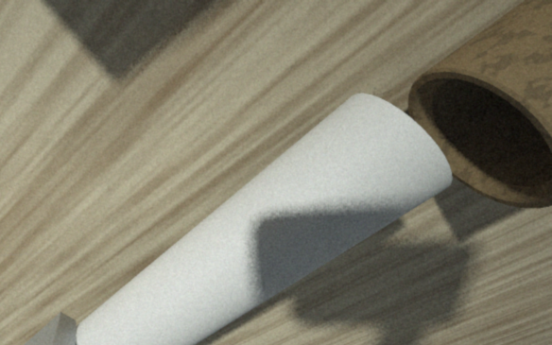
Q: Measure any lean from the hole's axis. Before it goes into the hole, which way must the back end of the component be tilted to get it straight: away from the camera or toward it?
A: The back end must be tilted 2° toward the camera.
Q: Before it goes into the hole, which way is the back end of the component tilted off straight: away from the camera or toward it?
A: The back end is tilted 2° away from the camera.
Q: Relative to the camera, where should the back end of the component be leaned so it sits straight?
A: Toward the camera
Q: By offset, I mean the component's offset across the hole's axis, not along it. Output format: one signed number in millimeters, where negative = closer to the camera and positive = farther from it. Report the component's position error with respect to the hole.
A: -6.8
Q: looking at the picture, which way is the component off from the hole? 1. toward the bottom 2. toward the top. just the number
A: 2
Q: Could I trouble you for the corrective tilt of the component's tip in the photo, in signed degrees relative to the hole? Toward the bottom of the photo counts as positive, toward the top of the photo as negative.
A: +3°
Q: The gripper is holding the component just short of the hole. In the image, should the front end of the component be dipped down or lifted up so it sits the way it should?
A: down
